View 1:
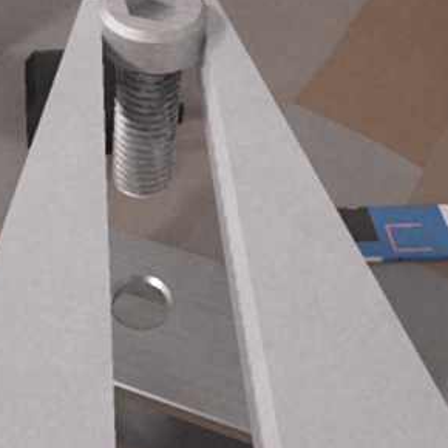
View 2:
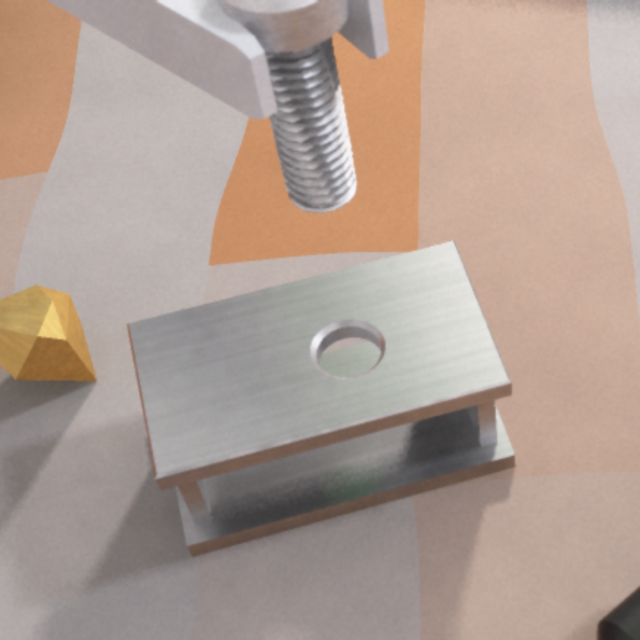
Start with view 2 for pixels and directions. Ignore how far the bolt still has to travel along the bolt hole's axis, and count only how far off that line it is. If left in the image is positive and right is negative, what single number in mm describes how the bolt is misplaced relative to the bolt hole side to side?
-1.1 mm
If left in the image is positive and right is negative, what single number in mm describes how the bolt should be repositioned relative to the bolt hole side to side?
+1.1 mm
